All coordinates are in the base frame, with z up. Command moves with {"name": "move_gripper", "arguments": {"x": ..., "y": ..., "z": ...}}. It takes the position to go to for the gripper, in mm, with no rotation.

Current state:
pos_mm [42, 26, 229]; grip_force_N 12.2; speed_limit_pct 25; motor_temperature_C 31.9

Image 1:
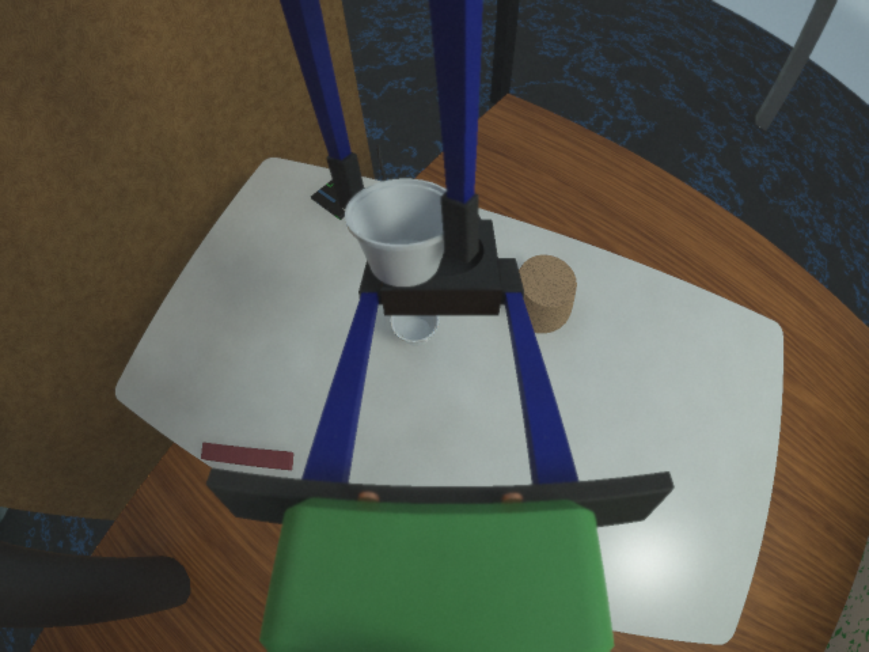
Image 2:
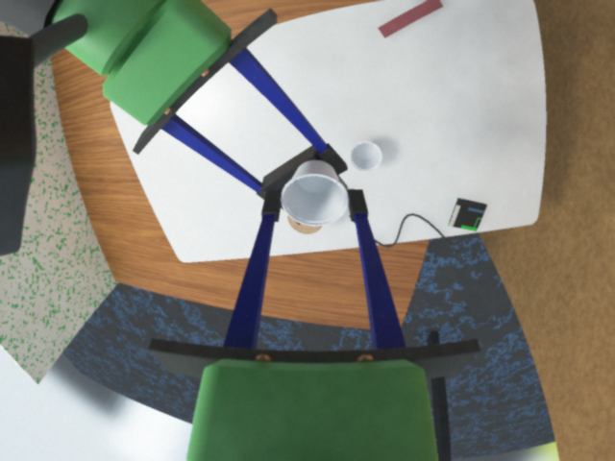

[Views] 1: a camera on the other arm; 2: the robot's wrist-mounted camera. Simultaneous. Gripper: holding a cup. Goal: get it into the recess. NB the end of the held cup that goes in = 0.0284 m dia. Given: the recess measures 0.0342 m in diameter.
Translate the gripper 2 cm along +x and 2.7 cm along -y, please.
{"name": "move_gripper", "arguments": {"x": 62, "y": -1, "z": 229}}

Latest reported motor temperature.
31.9 C
